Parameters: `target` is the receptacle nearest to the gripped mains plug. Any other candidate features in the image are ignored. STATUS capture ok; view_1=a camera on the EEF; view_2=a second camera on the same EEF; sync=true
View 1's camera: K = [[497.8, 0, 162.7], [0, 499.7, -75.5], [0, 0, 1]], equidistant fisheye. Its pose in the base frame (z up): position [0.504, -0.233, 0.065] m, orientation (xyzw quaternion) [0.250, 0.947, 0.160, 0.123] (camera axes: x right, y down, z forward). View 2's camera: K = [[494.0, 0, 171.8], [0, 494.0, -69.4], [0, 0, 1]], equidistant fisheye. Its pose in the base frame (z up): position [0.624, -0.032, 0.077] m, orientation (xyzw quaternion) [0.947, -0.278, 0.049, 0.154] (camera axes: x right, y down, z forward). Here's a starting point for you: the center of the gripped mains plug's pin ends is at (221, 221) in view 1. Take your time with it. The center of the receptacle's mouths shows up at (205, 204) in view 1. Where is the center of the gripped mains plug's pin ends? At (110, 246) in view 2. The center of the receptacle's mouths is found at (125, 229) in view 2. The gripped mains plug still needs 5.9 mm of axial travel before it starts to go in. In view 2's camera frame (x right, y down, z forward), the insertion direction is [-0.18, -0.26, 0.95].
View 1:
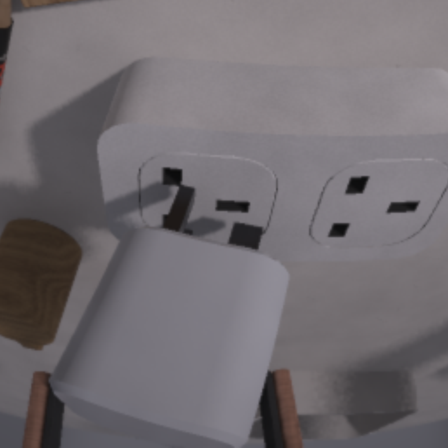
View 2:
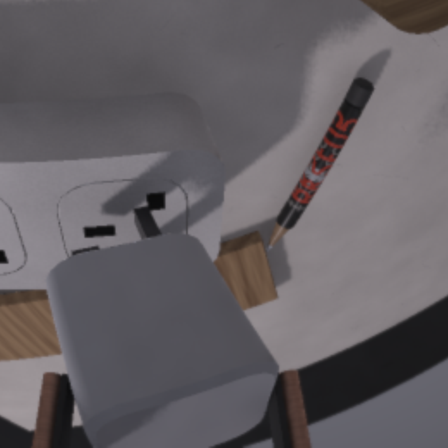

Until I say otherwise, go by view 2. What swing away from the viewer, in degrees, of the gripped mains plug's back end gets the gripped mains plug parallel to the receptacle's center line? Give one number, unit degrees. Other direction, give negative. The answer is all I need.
3
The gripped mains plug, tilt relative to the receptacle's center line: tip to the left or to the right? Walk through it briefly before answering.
Tip at (110, 246)
50 mm back along its center line: (171, 391)
If it were straight, that would be at (133, 402)
The difference has a component of 39.3 px to the right
At about 4.6 px/mm, that's 39.3 / 4.6 = 8.5 mm
Its back end leans asin(8.5 / 50) = 10° that way, so its tip points to the left
Answer: Left
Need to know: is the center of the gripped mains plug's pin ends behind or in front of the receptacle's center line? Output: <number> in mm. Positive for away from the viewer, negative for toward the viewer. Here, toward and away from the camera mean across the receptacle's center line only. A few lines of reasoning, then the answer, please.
View 2: tip at (110, 246), receptacle at (125, 229)
View 1: tip at (221, 221), receptacle at (205, 204)
Let g be the gap along the axis, d the offset away from view 2's camera, and s the offset to the right in view 2
s ≈ -4.7 mm
In view 2 it looks 4.6 mm out along the axis: 0.77 g + 0.64 d + 0.01 s = 4.6
In view 1 it looks 4.5 mm out along the axis: 0.8 g - 0.6 d + 0.01 s = 4.5
Solving: g = 5.9 mm, d = 0.2 mm
Answer: 0.2
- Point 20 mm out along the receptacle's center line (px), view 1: (198, 263)
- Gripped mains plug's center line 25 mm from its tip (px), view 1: (195, 300)
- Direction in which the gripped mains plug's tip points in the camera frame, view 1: [0.32, -0.40, 0.86]
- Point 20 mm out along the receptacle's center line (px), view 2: (133, 282)
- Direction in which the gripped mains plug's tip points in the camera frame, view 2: [-0.34, -0.20, 0.92]
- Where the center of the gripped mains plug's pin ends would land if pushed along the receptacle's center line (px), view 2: (109, 231)
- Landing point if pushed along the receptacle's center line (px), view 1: (222, 204)
